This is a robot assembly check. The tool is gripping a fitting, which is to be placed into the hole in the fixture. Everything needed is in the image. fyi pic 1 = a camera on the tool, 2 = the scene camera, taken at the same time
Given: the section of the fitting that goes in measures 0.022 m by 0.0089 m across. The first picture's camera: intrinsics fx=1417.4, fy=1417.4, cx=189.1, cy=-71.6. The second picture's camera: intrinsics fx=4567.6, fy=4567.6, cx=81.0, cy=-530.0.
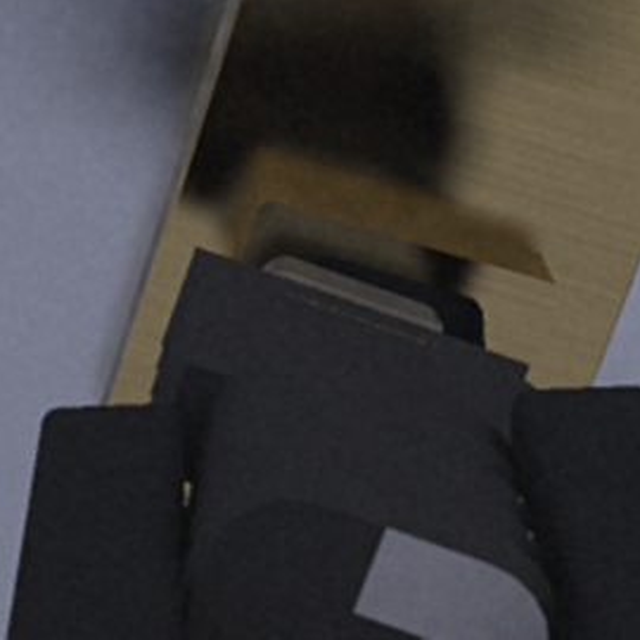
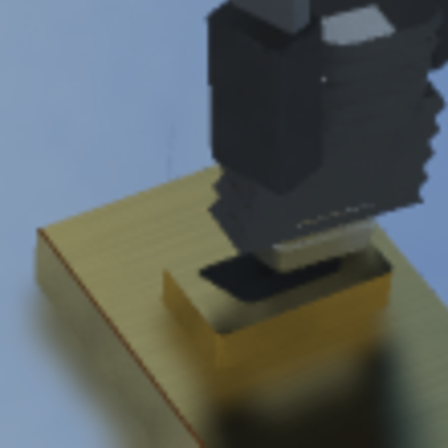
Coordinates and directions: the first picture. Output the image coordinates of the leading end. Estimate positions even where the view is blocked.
(341, 321)
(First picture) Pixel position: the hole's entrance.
(385, 321)
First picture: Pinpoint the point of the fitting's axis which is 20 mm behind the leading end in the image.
(348, 427)
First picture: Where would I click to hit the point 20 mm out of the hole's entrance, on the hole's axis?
(413, 436)
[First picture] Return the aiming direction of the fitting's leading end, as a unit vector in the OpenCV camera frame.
[0.08, -0.14, 0.99]
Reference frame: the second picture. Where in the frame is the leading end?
(309, 240)
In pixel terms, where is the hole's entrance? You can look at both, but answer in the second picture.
(278, 266)
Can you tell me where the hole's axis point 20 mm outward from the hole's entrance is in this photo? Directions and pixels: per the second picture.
(289, 165)
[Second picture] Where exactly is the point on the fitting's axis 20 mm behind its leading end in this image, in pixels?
(330, 138)
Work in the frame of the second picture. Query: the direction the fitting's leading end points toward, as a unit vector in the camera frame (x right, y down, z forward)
[-0.12, 0.81, 0.57]
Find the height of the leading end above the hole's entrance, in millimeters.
3.4
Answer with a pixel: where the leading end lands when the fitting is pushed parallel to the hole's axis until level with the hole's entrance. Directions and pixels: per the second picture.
(307, 257)
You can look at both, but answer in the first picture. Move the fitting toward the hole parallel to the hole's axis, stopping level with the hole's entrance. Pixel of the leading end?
(339, 305)
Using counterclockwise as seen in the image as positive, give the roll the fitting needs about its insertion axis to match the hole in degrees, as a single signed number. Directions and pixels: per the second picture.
2
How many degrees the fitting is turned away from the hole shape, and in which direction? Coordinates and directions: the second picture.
2° clockwise
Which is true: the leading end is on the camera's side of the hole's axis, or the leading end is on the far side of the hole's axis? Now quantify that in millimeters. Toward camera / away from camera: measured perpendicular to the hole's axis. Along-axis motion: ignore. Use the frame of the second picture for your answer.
2.6 mm to the far side
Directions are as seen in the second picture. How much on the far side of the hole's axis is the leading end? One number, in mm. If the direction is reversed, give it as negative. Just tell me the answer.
2.6
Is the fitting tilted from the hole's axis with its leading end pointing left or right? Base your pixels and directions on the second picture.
left
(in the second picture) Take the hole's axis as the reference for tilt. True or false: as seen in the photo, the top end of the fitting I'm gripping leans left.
False
